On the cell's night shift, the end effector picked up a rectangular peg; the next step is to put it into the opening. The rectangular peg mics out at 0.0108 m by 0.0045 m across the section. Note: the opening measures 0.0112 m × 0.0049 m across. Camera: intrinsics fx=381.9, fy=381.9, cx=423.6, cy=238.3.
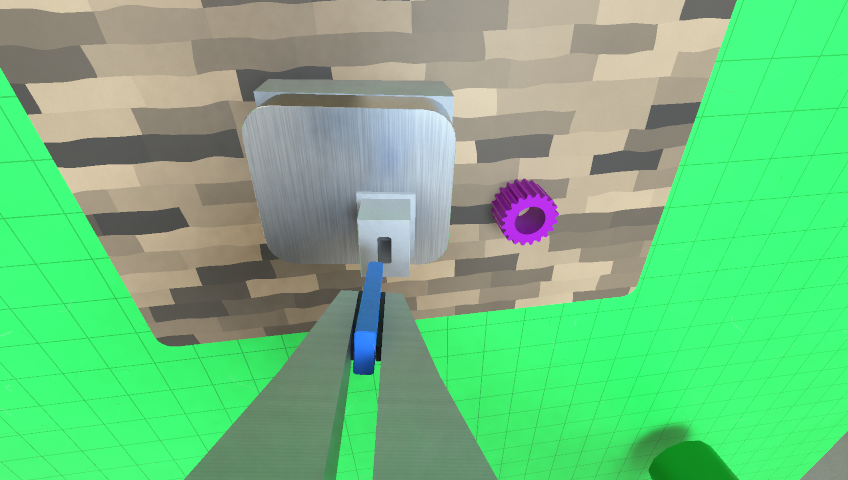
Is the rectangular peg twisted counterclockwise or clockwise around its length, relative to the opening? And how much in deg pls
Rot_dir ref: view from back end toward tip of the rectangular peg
Clockwise, 4°
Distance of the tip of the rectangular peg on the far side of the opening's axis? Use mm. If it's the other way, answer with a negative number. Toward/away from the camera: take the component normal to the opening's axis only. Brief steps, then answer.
Tip at (375, 277), opening at (384, 250)
Gap along the axis ≈ 18.5 mm
Pushed straight in, it lands at (378, 245)
Its miss has a component of 4.8 px towards the camera
Scale that way ≈ 2.37 px/mm
Offset = 4.8 / 2.37 = 2.0 mm
=> -2.0
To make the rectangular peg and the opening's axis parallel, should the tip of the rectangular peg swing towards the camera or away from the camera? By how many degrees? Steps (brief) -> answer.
If it were straight, the rectangular peg would be seen about 38° from end-on
It's seen about 24° from end-on
Its back end leans 38 - 24 = 14° towards the camera, so its tip points away from the camera
=> Towards, 14°
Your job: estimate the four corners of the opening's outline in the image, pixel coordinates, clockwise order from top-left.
(377, 237), (391, 237), (391, 263), (378, 263)
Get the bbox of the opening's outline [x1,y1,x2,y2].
[377, 237, 391, 263]
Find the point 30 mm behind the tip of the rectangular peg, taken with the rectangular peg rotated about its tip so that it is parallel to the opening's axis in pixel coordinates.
(365, 354)
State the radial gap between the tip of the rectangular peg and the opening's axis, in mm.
3.0 mm
